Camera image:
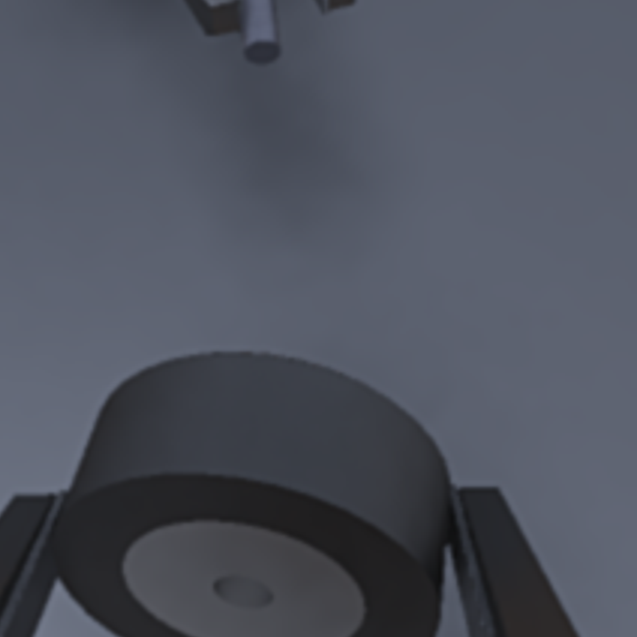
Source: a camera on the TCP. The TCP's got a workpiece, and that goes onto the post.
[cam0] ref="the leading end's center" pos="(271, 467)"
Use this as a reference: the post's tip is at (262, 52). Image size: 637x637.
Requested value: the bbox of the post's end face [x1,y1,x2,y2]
[244, 40, 281, 64]

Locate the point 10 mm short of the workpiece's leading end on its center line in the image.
(256, 535)

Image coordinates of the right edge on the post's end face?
(281, 50)

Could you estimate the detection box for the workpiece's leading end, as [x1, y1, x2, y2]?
[96, 347, 451, 566]

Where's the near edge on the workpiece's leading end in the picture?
(272, 349)

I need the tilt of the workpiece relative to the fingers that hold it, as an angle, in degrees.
30

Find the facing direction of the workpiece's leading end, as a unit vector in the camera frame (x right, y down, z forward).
[0.15, -0.63, 0.76]

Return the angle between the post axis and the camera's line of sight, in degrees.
49

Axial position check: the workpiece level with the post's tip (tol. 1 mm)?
No

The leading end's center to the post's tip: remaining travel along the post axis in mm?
65.8 mm

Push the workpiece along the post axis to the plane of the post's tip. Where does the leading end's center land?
(236, 80)

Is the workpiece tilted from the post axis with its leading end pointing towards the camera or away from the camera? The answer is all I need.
Away

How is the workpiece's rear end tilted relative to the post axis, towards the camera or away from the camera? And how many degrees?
16 degrees towards

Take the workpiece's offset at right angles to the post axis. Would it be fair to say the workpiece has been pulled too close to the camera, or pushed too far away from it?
pushed

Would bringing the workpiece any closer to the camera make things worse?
No
